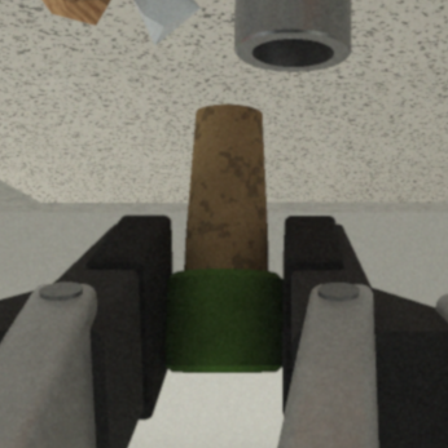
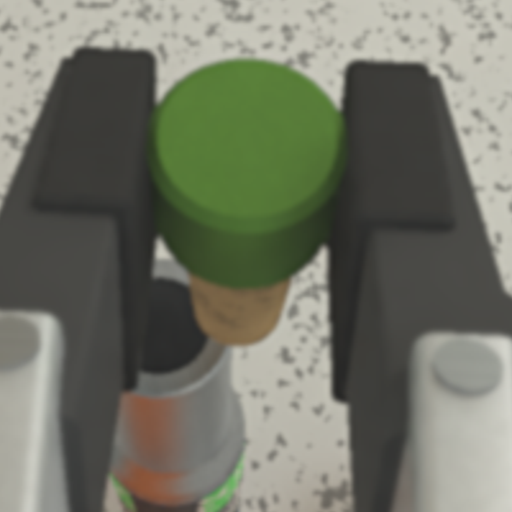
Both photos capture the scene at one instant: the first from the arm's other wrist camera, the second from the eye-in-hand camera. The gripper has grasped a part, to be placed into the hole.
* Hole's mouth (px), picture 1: (293, 53)
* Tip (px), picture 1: (229, 113)
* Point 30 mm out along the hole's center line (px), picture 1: (292, 241)
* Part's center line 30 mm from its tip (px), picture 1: (225, 308)
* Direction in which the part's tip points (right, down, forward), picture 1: [0.00, -0.98, 0.19]
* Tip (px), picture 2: (238, 305)
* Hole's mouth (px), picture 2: (159, 324)
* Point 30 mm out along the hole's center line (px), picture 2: (145, 220)
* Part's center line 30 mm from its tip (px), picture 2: (244, 186)
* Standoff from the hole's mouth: 10.2 mm
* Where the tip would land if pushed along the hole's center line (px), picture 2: (237, 335)
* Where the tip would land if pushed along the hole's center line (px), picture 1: (230, 51)

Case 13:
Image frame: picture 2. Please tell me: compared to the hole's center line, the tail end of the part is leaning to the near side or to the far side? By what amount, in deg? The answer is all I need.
0 degrees

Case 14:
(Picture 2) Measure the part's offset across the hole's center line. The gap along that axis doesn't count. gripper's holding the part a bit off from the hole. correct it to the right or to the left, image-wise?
to the left

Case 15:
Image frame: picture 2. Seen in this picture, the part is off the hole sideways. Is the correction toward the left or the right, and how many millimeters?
Toward the left, 9.7 mm

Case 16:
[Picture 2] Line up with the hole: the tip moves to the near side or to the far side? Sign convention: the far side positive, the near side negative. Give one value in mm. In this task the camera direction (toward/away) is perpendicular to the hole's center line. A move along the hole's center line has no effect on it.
1.8
